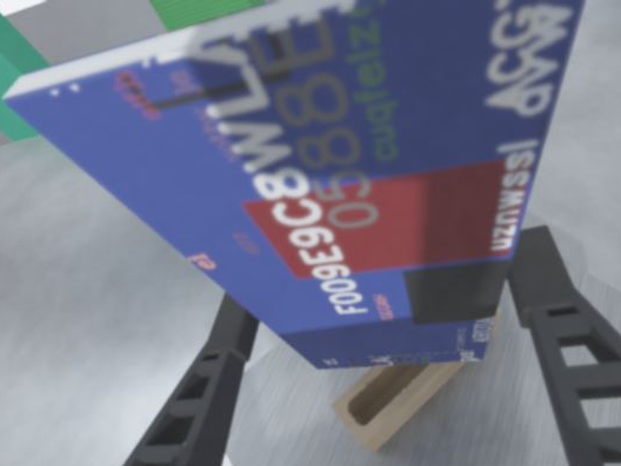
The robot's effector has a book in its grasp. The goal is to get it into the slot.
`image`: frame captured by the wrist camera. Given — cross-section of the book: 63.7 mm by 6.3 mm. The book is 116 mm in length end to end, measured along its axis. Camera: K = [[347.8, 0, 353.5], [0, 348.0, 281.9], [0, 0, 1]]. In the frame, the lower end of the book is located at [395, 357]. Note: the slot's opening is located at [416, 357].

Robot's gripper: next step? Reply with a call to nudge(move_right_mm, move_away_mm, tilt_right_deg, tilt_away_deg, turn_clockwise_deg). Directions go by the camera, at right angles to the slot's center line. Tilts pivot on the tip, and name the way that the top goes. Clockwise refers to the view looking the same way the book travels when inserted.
nudge(7.9, 0.1, 0, 0, -40)
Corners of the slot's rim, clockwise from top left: [344, 406], [465, 293], [486, 309], [362, 428]
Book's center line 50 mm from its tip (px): [371, 300]
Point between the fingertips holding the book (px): [368, 268]
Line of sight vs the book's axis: 18°
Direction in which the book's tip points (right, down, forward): [0.23, 0.48, 0.85]
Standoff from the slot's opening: 7.4 mm
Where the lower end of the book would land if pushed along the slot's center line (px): [397, 362]
